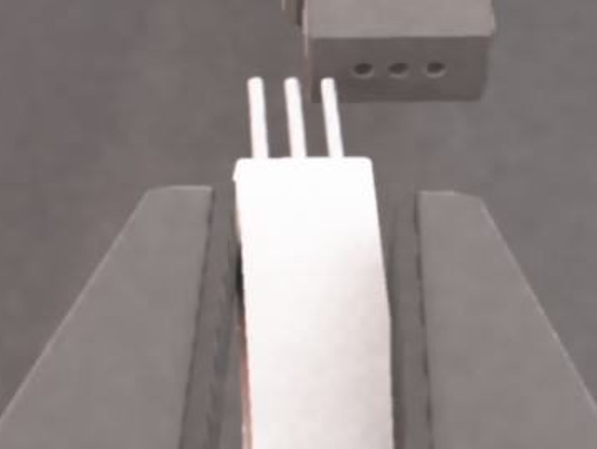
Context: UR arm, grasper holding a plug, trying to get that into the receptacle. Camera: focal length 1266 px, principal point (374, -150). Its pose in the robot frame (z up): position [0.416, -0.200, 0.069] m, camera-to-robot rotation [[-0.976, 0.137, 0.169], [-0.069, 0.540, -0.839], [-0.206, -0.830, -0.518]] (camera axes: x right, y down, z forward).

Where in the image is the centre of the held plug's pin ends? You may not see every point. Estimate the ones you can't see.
(292, 82)

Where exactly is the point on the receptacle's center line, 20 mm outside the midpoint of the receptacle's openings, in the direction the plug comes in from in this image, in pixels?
(424, 338)

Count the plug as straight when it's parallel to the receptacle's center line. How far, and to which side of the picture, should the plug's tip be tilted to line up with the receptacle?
3° to the right

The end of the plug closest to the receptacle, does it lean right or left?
It leans left.

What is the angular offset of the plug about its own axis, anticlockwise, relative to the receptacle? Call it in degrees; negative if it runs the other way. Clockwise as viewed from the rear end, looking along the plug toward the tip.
-8

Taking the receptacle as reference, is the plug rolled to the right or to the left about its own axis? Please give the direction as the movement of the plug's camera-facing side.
right

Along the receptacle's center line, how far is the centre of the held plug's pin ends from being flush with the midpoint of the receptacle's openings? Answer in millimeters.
1 mm

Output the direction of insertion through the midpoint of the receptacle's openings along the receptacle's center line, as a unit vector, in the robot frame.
[0.09, -0.98, 0.17]

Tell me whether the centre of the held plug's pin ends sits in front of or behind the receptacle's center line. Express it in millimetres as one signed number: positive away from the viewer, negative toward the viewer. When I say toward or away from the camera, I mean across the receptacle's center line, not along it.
-1

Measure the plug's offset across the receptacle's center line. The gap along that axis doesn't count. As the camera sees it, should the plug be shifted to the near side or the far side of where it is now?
the far side

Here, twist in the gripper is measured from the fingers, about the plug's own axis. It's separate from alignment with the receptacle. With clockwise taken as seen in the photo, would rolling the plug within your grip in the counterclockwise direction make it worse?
No

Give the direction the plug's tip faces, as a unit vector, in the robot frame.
[0.12, -0.95, 0.30]

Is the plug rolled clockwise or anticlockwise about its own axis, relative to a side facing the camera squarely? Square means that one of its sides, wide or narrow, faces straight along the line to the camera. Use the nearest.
clockwise

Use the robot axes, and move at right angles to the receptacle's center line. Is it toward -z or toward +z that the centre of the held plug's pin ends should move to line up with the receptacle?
-z

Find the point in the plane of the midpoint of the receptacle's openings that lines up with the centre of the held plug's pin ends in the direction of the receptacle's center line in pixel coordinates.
(292, 66)

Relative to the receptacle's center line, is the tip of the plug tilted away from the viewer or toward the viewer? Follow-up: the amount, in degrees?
7° toward

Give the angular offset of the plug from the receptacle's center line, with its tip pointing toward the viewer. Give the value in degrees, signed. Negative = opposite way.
+7

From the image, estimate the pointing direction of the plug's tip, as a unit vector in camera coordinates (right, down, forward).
[-0.12, -0.74, 0.66]

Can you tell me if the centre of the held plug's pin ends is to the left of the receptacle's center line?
yes

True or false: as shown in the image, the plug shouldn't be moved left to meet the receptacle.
True

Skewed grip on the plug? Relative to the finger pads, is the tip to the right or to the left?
left

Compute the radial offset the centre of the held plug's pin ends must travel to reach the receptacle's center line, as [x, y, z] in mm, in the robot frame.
[-7.1, -1.1, -2.4]

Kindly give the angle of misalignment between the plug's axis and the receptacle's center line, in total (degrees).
8
